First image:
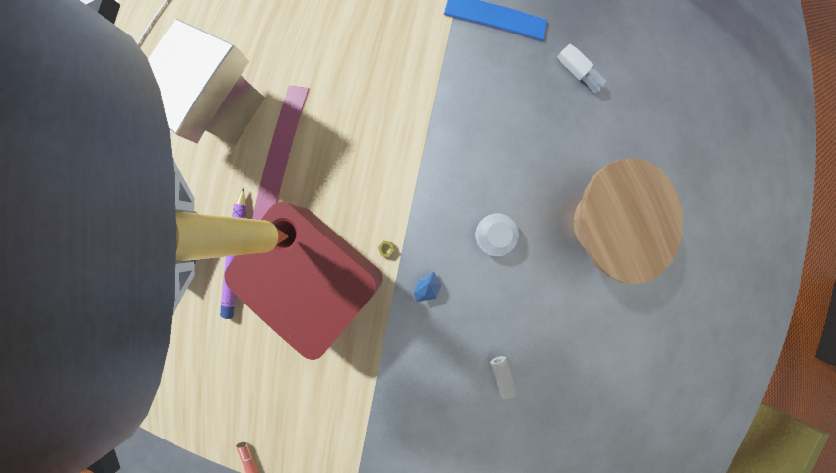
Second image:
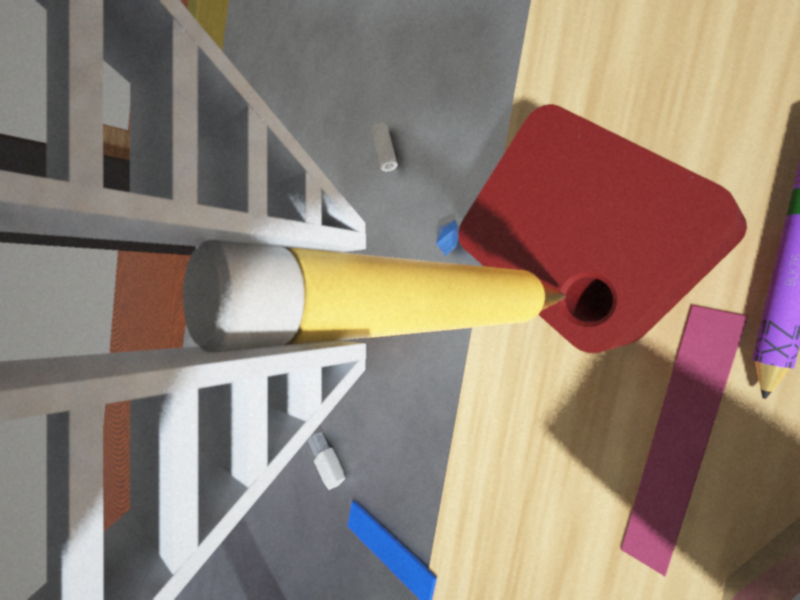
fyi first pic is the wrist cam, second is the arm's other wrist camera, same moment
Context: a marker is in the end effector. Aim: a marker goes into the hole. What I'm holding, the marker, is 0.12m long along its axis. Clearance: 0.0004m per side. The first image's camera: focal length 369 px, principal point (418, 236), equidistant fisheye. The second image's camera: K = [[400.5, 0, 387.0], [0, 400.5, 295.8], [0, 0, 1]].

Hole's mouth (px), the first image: (282, 234)
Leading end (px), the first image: (287, 236)
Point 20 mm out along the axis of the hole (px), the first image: (268, 234)
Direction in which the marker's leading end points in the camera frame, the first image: [0.00, 0.00, 1.00]
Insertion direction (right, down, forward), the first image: [0.00, 0.00, 1.00]
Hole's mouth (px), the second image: (586, 299)
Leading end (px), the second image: (563, 296)
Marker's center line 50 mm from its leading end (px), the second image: (485, 296)
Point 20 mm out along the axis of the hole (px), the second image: (563, 300)
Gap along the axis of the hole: 6.2 mm
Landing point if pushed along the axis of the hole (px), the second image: (570, 296)
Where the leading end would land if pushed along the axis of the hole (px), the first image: (291, 236)
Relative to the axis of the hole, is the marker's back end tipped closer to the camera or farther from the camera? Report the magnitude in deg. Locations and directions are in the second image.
0 degrees
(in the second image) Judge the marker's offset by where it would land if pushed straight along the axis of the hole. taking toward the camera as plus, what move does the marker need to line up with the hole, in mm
+5.3 mm
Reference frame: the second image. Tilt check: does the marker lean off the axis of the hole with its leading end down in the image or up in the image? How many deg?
0 degrees
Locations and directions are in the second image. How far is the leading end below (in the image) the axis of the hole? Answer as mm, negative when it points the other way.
-1.2
